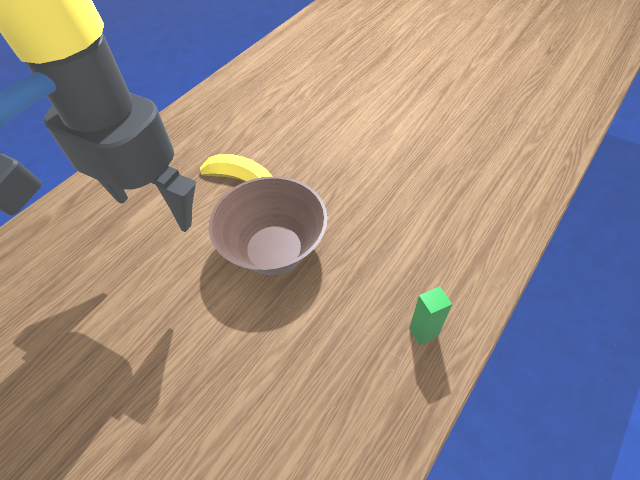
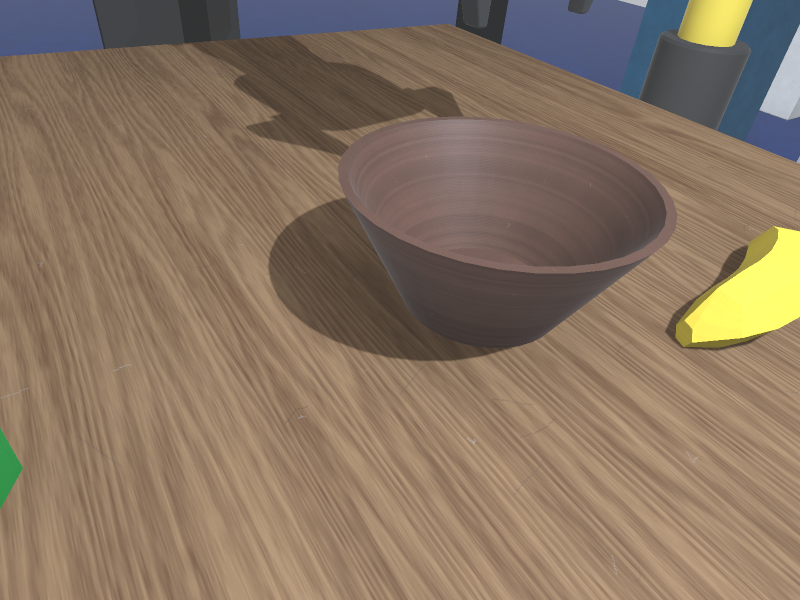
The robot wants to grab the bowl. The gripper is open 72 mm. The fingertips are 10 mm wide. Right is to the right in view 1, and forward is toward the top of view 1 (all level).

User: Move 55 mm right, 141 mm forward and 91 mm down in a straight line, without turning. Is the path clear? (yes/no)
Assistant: no
